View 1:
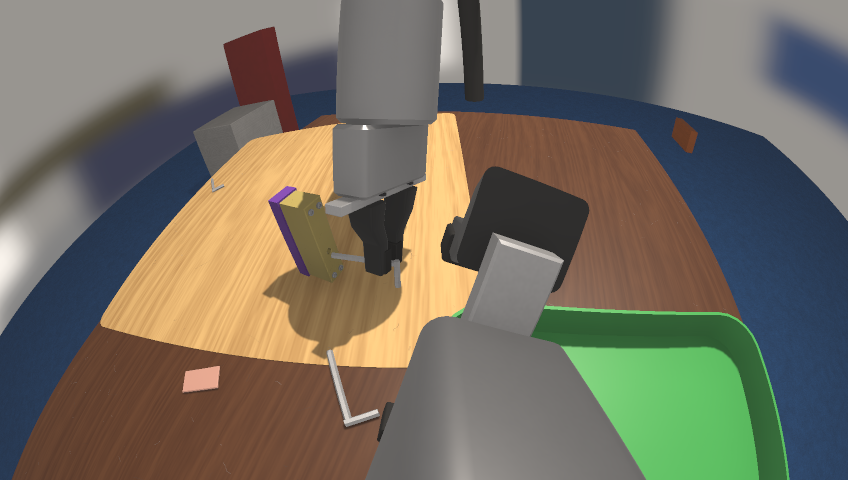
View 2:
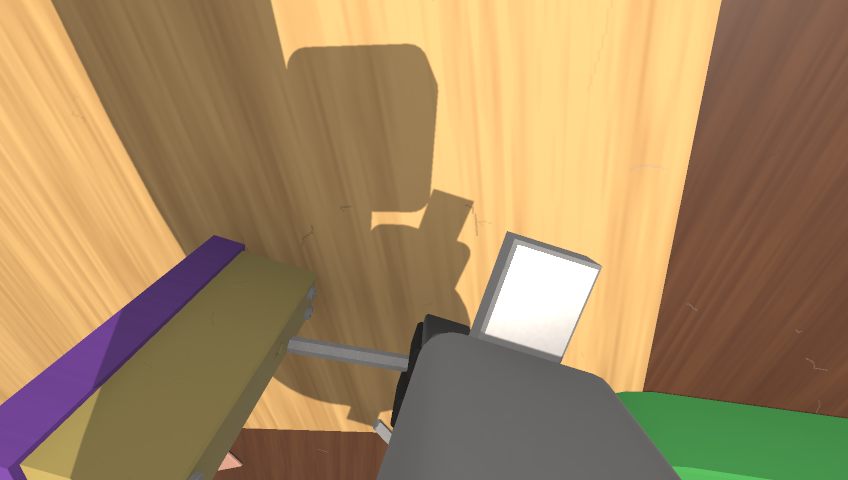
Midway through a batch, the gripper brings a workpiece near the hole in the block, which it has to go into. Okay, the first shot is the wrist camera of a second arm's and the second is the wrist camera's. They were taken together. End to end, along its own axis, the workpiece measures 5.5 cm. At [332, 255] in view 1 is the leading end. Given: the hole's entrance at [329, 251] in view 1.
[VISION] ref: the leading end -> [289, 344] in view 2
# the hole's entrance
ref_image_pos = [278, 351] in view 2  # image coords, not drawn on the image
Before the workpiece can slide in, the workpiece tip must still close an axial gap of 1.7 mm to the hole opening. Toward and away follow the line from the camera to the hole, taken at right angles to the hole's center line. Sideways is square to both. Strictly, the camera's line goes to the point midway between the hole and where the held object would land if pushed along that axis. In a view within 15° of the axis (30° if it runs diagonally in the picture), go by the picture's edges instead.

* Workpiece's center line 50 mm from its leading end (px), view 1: [393, 263]
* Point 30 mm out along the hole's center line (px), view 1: [361, 261]
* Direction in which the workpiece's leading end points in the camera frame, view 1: [-0.96, -0.10, 0.25]
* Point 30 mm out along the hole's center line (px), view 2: [378, 381]
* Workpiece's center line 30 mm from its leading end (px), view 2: [389, 360]
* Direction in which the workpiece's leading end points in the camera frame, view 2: [-0.99, -0.14, 0.07]
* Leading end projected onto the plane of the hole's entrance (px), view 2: [284, 342]
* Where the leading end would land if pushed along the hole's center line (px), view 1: [330, 254]
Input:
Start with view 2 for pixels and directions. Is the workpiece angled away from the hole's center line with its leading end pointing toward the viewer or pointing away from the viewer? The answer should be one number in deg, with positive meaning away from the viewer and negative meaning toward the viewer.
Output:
9
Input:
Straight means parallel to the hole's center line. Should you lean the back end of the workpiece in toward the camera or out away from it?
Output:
away
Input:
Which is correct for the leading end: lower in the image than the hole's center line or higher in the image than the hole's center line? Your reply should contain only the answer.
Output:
Higher
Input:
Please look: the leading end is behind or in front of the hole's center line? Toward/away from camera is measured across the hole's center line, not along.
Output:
Behind
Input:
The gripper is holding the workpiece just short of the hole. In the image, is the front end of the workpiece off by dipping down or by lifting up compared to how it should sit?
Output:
down
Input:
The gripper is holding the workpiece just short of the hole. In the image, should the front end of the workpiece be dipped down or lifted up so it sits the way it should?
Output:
up
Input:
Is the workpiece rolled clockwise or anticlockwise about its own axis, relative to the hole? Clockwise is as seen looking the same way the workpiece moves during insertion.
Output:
Clockwise
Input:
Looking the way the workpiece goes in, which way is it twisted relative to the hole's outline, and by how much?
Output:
Clockwise, 18°
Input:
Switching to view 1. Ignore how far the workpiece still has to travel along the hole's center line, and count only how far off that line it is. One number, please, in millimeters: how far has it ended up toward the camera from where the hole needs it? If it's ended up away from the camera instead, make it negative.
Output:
-3 mm
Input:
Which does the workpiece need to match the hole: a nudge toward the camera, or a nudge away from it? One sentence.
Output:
It needs a nudge toward the camera.
